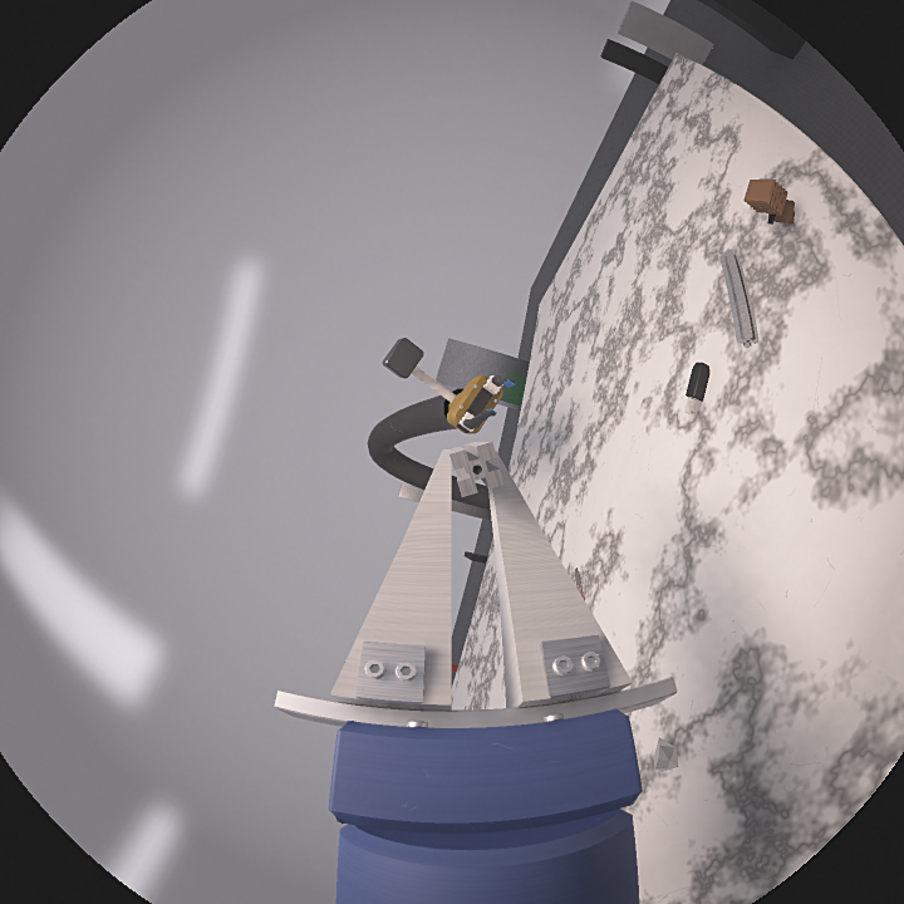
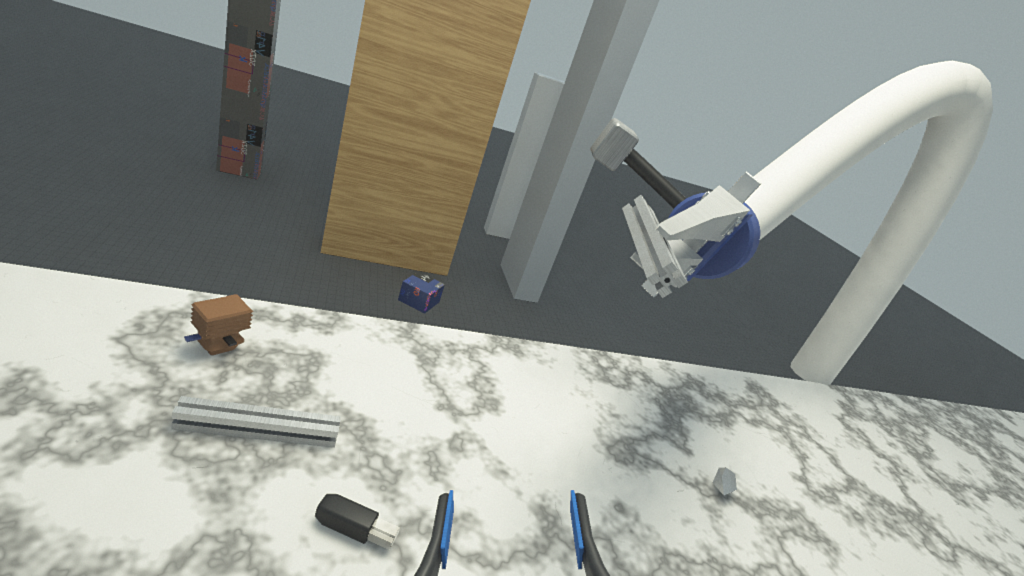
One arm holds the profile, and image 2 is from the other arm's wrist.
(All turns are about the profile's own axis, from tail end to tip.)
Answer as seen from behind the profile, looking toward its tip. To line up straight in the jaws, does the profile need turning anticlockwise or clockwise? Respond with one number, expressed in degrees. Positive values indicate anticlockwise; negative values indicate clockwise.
-17

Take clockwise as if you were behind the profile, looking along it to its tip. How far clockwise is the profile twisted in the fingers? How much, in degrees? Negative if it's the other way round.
-17

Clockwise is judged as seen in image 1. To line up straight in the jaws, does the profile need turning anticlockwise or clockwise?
clockwise
